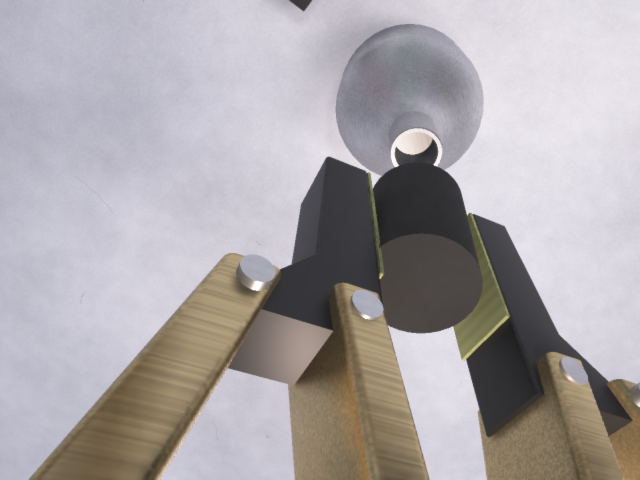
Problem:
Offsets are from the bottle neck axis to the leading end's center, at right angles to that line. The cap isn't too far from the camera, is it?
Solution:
Yes, it is.
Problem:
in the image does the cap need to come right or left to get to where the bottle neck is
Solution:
right
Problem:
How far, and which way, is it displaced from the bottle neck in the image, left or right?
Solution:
2.2 mm left
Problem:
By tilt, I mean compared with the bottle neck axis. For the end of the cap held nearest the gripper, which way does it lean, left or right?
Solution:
left
